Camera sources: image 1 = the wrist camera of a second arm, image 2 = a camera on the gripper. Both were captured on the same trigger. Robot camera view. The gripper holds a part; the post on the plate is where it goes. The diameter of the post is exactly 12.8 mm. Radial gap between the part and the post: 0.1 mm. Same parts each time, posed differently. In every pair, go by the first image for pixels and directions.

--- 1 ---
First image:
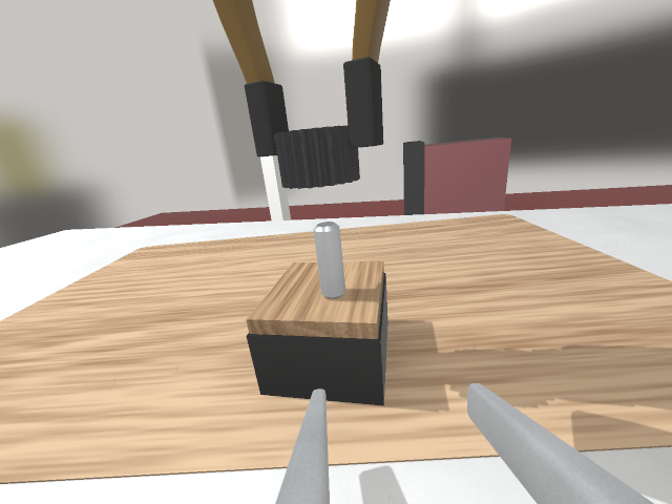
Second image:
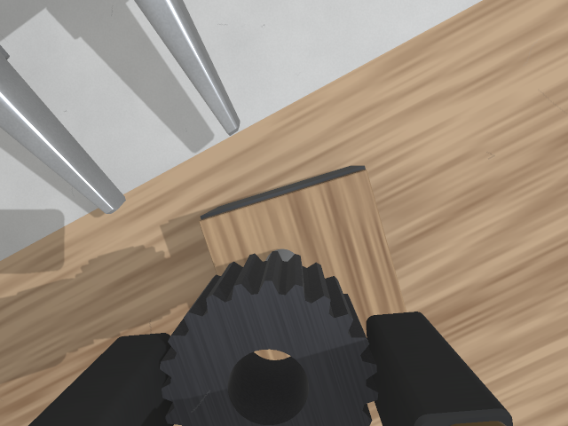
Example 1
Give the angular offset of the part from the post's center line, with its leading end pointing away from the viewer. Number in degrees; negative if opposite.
0
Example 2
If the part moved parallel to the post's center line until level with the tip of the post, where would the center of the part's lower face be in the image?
[326, 224]

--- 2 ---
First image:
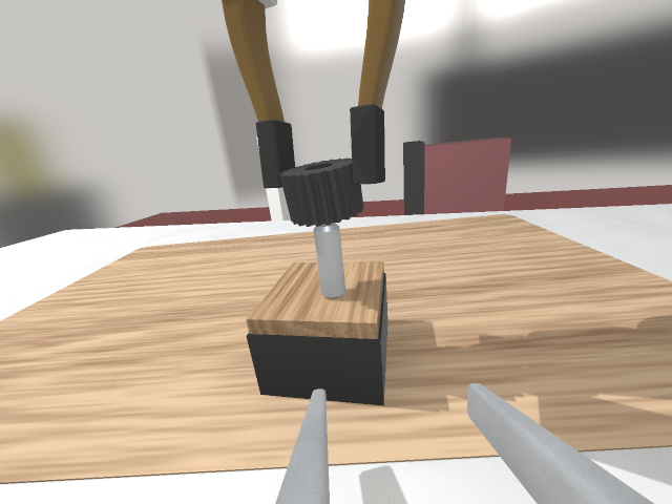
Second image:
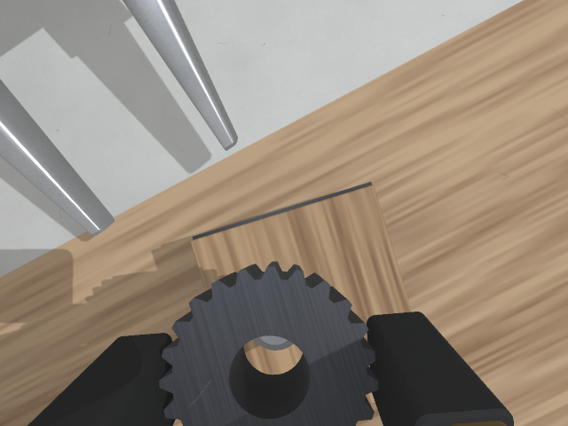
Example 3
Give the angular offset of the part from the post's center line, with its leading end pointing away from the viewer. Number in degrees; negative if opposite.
4
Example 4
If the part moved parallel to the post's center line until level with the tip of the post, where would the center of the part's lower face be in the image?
[328, 222]

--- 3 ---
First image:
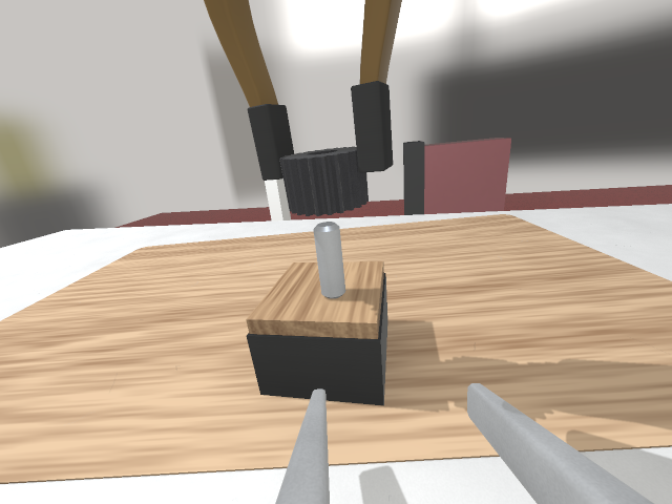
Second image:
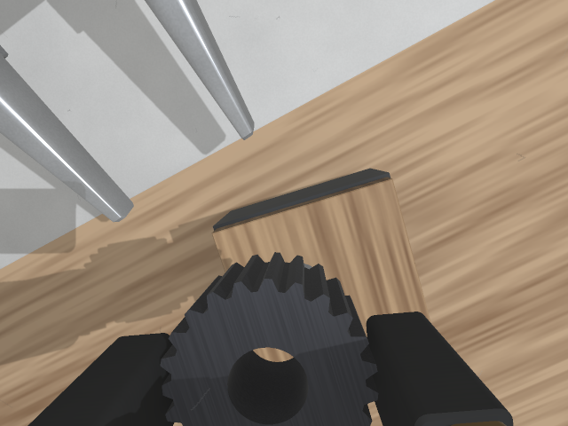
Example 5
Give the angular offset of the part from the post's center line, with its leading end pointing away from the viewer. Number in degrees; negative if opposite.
3
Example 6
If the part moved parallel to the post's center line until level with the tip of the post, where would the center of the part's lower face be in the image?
[331, 227]

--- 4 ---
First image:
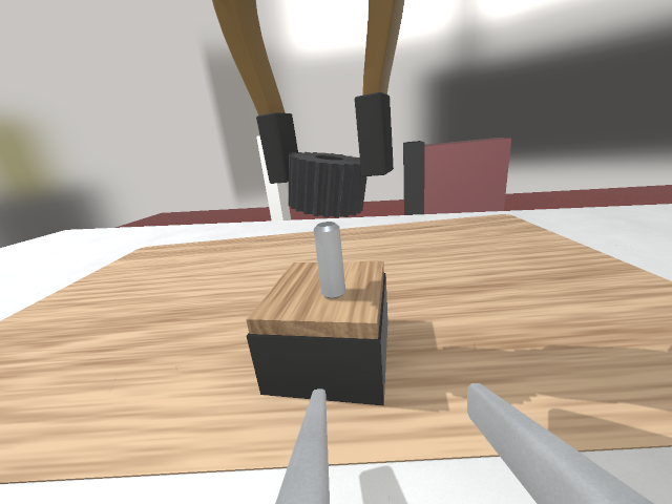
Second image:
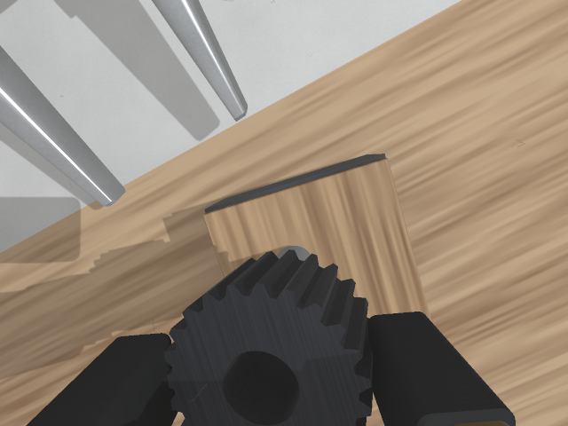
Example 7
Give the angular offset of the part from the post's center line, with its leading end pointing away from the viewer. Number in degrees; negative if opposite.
5
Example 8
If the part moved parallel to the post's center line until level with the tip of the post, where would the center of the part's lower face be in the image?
[327, 222]
